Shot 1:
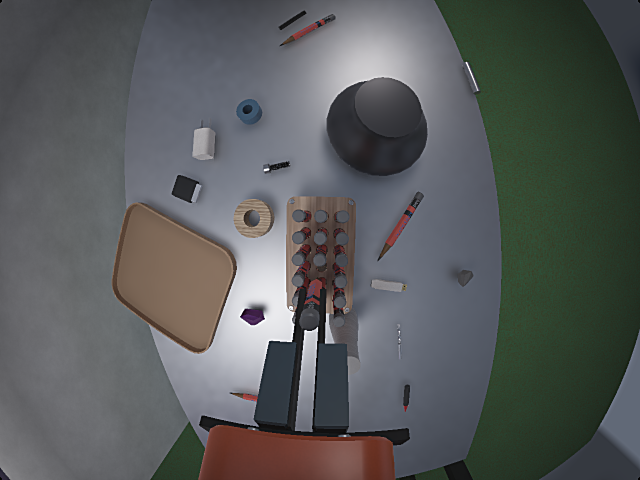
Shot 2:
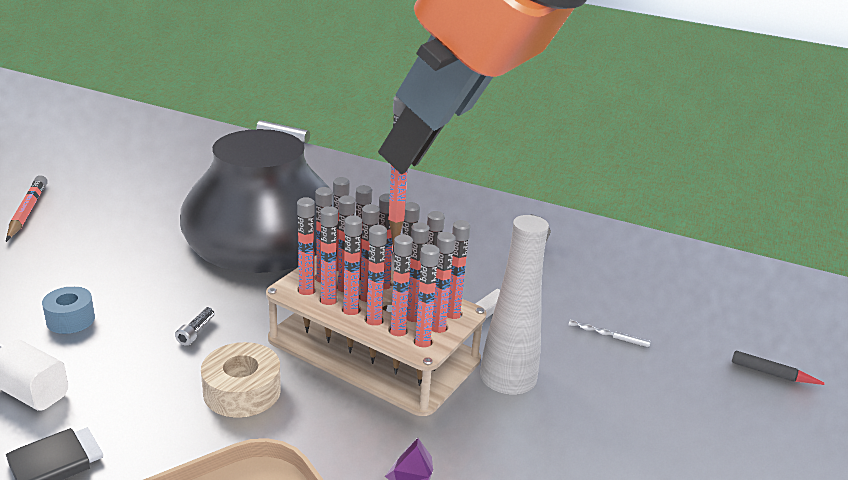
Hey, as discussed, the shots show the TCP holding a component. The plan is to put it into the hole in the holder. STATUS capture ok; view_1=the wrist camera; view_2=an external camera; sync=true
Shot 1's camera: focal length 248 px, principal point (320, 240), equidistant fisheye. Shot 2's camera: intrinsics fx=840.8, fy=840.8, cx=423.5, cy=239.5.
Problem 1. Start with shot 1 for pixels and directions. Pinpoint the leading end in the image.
(317, 278)
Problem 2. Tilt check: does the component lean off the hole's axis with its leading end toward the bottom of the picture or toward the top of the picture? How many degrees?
0°
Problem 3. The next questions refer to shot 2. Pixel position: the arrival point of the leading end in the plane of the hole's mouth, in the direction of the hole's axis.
(391, 309)
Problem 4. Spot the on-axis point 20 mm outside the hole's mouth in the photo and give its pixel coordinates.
(392, 279)
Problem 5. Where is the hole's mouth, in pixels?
(390, 306)
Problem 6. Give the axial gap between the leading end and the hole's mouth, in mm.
41
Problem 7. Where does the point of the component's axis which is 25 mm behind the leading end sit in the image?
(396, 216)
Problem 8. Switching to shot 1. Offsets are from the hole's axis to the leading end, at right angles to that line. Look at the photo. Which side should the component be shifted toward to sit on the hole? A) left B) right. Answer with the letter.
B
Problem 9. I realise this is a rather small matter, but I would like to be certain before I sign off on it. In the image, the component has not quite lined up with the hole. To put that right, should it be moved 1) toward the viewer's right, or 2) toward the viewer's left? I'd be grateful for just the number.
1
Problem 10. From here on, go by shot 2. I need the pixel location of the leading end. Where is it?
(394, 253)
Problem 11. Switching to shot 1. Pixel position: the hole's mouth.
(321, 266)
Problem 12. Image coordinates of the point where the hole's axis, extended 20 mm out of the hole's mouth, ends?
(321, 270)
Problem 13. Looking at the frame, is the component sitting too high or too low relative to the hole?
Too low
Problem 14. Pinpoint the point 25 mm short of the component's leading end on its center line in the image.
(316, 285)
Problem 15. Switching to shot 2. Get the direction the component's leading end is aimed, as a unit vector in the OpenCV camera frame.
[-0.06, 0.86, 0.51]
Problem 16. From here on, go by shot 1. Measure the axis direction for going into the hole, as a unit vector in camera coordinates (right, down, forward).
[0.04, -0.09, 1.00]
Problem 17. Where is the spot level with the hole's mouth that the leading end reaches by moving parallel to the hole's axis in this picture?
(319, 268)
